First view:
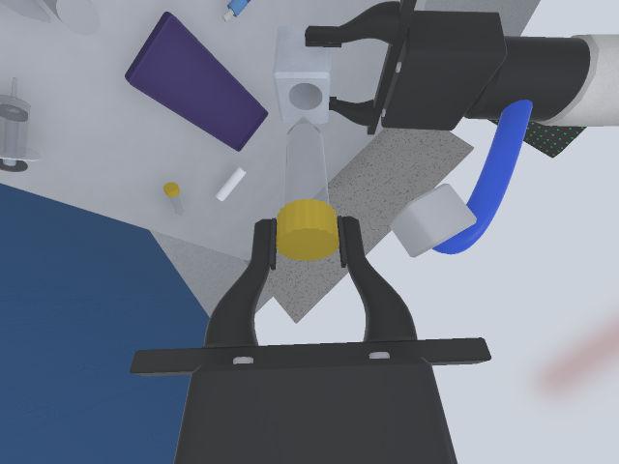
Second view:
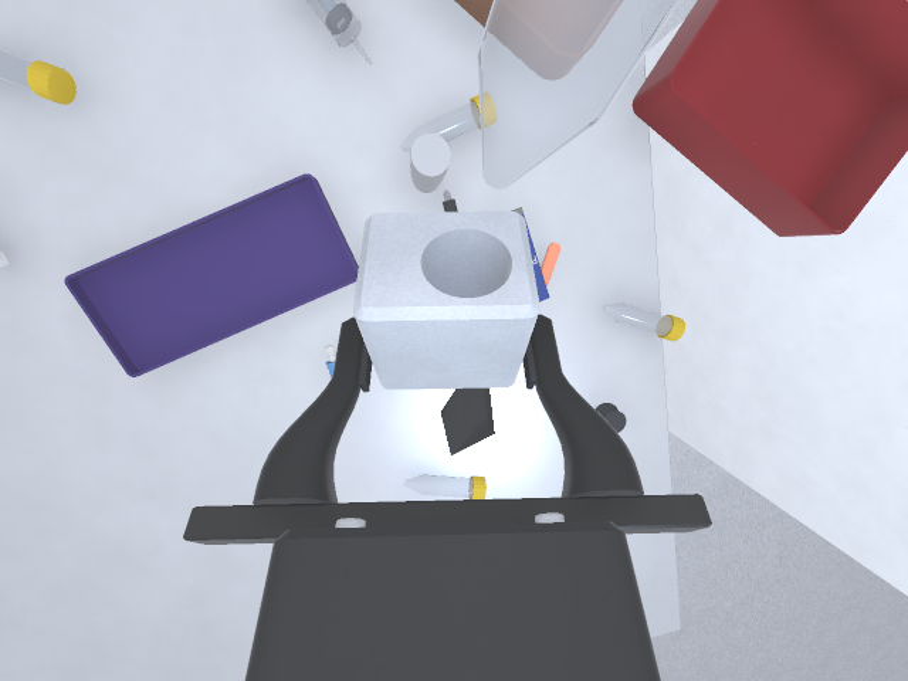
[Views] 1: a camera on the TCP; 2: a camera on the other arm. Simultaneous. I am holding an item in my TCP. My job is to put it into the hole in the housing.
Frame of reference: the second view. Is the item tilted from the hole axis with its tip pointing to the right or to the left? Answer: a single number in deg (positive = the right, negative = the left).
-17
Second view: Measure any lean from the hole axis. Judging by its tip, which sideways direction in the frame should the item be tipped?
Right
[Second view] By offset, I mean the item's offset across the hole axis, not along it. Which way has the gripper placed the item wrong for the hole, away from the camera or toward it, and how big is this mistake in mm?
Away from the camera, 1 mm.
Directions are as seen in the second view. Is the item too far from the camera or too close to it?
Too far from the camera, by 1 mm.
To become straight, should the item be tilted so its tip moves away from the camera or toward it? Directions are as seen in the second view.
It should be tilted so its tip moves toward the camera.
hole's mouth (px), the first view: [305, 97]
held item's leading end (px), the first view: [303, 120]
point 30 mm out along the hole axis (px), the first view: [303, 140]
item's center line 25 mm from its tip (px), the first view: [304, 149]
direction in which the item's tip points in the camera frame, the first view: [-0.03, -0.83, 0.56]
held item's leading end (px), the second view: [495, 179]
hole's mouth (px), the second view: [466, 261]
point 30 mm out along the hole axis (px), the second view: [473, 126]
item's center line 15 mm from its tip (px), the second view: [536, 95]
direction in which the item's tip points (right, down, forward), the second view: [-0.29, 0.43, 0.85]
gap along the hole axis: 0.021 m
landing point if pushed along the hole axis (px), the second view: [486, 260]
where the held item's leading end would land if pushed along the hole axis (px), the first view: [305, 91]
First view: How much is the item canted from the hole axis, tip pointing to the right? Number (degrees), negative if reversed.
-3
